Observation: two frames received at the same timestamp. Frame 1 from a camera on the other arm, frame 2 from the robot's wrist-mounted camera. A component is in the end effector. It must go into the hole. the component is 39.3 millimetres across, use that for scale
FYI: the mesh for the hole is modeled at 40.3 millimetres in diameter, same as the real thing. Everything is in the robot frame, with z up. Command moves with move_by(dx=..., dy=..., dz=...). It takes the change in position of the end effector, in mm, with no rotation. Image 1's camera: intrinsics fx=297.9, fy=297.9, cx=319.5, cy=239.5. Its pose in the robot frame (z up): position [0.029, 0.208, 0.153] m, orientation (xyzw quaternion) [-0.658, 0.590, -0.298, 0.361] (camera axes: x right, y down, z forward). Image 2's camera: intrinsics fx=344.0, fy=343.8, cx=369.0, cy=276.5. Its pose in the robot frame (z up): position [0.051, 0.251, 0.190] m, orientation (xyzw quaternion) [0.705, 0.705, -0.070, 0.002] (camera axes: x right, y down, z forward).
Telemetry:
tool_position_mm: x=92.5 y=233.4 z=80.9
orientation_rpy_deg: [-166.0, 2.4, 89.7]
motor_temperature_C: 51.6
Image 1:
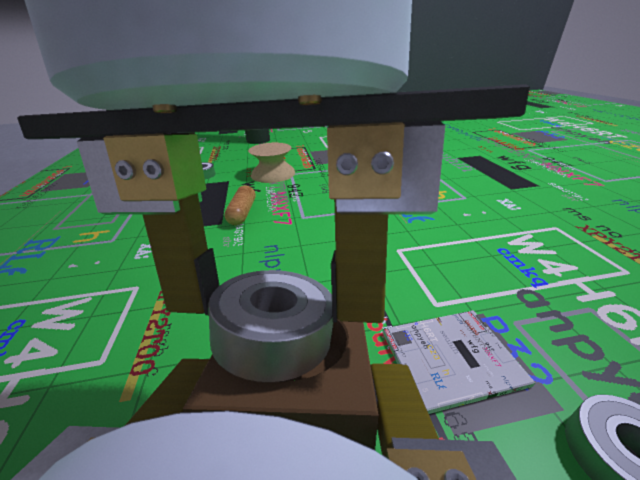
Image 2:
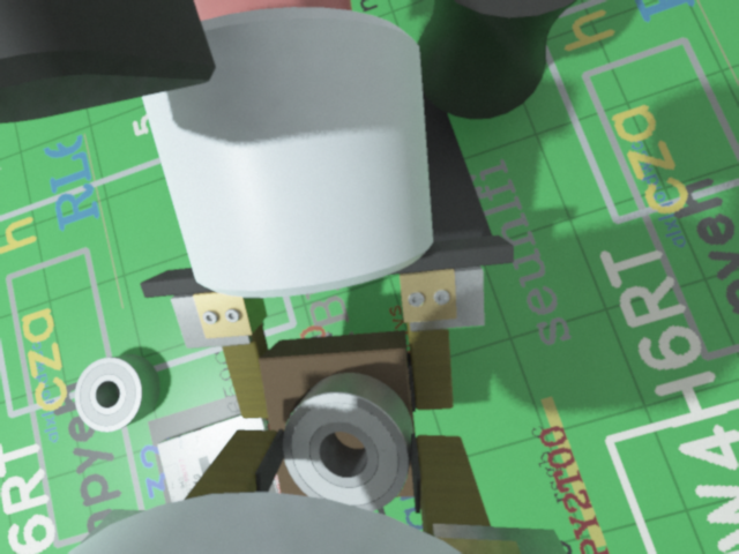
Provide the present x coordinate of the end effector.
92.5 mm
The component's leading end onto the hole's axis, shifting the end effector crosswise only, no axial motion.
move_by(dx=5.7, dy=-4.7, dz=-1.4)
